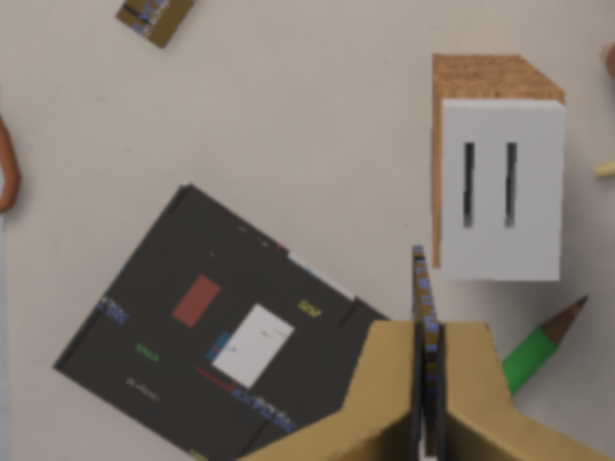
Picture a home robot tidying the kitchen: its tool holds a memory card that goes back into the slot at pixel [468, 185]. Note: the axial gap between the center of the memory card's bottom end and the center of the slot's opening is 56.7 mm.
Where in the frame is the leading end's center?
x=416, y=300
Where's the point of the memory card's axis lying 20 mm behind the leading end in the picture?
x=425, y=353
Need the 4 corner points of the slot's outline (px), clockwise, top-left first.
x=464, y=142, x=474, y=142, x=472, y=228, x=463, y=228
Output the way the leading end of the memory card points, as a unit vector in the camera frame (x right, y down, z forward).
[-0.11, -0.21, 0.97]
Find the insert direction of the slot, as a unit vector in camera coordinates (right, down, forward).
[-0.02, -0.16, 0.99]
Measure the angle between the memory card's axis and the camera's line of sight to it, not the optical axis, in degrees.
27
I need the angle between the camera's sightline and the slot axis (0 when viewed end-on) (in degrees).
16
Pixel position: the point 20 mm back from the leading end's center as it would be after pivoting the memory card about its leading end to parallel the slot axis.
x=415, y=348
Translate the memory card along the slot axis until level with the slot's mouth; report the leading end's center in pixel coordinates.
x=420, y=213
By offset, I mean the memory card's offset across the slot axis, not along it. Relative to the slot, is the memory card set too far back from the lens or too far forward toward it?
Too far back from the lens, 7.0 mm.
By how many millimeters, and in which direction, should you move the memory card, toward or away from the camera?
7.0 mm toward the camera
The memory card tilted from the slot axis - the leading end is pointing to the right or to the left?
left
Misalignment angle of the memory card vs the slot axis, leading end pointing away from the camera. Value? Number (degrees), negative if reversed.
-3
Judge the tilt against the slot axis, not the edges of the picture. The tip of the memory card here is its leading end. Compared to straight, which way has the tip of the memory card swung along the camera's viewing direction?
Toward the camera
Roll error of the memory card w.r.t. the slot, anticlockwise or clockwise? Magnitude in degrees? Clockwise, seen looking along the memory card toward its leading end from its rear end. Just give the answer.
0°
